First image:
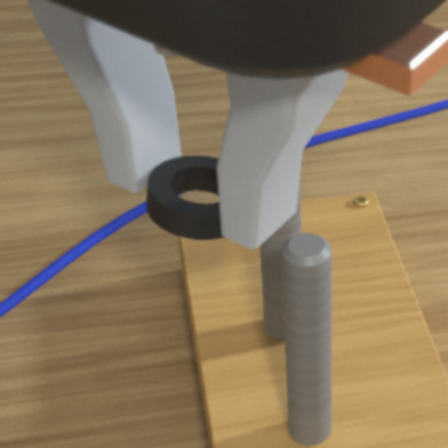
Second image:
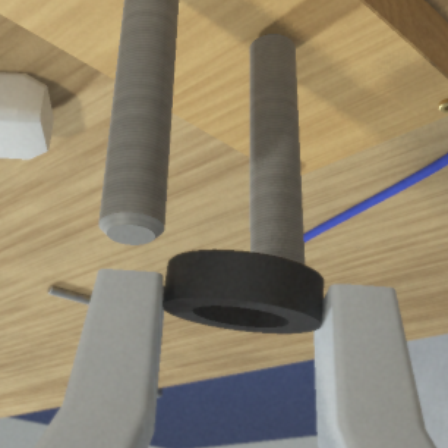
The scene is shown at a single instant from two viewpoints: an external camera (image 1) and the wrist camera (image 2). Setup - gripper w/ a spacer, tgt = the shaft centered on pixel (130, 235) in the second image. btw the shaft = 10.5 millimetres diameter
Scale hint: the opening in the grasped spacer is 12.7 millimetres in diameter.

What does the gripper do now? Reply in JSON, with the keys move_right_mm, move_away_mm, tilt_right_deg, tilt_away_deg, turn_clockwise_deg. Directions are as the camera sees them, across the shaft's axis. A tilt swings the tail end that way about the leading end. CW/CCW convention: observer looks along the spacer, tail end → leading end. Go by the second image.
{"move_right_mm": -16.9, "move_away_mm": 13.0, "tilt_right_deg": 5, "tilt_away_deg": -8, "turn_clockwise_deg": 0}
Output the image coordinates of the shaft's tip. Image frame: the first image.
(306, 244)
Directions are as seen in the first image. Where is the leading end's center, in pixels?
(199, 209)
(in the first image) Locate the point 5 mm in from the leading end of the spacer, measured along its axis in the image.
(201, 189)
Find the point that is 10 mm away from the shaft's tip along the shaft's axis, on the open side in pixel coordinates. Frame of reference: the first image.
(305, 207)
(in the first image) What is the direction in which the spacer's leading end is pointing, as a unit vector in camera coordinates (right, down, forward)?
[-0.20, 0.82, 0.54]
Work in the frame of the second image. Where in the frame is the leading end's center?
(245, 271)
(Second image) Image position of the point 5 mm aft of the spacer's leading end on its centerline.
(241, 308)
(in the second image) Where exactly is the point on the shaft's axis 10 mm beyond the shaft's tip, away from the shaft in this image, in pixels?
(125, 296)
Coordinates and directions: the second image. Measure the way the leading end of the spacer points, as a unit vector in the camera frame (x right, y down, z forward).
[0.13, -0.92, 0.38]
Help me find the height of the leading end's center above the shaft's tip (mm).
10.4 mm
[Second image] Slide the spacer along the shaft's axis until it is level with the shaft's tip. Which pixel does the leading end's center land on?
(245, 202)
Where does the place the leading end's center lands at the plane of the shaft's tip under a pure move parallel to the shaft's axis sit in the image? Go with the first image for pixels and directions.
(203, 248)
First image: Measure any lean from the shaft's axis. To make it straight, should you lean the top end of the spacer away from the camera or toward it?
toward
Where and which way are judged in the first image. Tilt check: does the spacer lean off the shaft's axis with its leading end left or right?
left
